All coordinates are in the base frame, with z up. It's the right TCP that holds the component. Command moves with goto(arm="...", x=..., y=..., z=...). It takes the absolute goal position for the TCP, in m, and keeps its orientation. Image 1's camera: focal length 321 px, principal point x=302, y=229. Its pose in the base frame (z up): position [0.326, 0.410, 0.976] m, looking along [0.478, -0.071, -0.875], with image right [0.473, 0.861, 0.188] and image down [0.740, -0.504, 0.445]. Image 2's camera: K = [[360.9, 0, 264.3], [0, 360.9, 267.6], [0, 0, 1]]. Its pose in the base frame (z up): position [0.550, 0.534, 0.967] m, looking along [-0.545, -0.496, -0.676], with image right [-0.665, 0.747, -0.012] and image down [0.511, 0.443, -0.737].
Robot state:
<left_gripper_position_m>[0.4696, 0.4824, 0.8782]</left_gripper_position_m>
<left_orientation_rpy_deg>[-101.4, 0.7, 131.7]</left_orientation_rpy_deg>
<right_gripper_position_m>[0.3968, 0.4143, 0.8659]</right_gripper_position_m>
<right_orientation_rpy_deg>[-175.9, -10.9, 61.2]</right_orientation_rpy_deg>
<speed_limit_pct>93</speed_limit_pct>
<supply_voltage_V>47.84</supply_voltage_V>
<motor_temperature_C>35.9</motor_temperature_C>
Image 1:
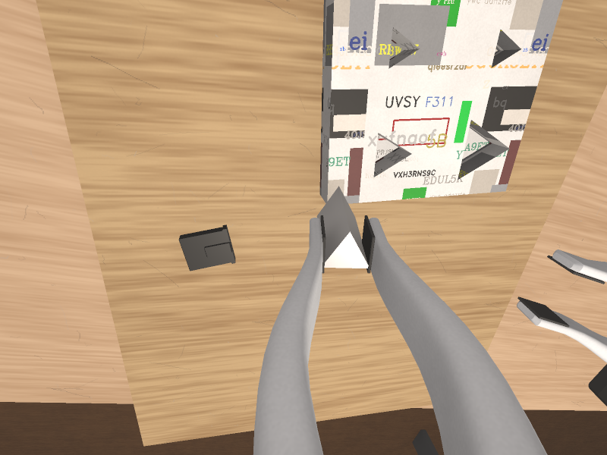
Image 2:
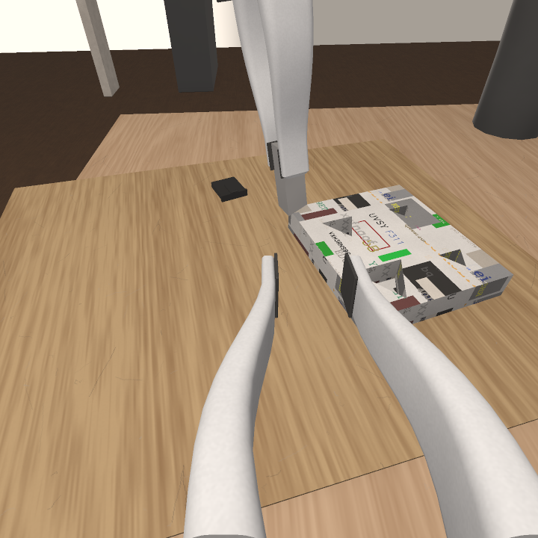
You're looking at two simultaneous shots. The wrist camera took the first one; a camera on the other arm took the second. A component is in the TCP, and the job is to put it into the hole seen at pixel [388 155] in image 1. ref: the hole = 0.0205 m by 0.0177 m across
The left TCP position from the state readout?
[0.4696, 0.4824, 0.8782]

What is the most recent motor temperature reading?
35.9 C
